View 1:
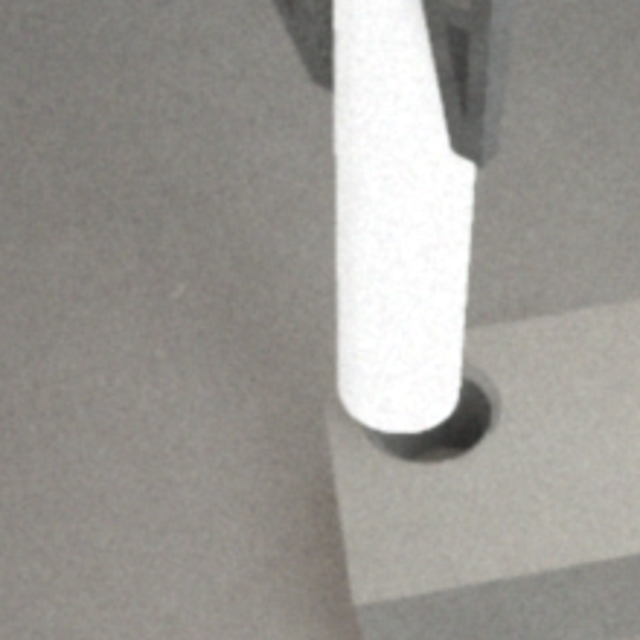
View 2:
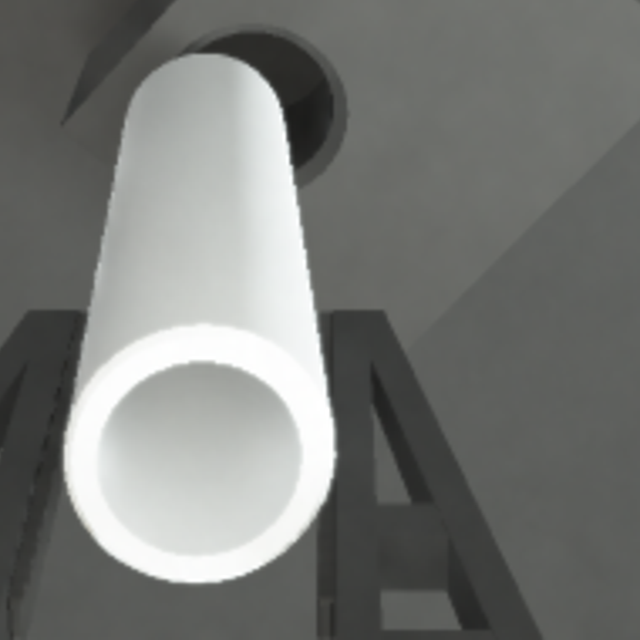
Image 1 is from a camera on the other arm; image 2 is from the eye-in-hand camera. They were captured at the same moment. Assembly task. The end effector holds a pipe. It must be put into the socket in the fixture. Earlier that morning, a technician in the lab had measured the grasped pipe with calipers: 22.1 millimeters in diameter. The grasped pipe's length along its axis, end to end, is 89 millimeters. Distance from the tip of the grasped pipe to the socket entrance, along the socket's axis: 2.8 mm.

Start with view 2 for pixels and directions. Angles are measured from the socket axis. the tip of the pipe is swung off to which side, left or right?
left

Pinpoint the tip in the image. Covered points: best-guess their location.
(204, 130)

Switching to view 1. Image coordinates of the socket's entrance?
(430, 409)

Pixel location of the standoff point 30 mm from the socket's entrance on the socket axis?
(410, 295)

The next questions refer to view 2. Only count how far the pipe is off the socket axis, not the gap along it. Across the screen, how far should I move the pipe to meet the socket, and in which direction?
6.2 mm to the right

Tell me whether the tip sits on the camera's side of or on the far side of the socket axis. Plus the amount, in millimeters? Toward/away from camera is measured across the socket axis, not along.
far side, 2.3 mm

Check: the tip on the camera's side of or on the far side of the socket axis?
far side

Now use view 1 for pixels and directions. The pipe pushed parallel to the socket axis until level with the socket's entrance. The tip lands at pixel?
(400, 398)

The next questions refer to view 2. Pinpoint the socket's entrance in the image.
(252, 113)

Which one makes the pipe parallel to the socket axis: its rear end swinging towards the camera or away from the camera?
away

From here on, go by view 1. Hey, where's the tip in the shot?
(398, 388)

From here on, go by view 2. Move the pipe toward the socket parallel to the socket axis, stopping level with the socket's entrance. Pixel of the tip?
(206, 122)

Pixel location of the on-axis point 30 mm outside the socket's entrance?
(240, 219)

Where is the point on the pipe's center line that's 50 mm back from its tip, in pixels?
(202, 270)
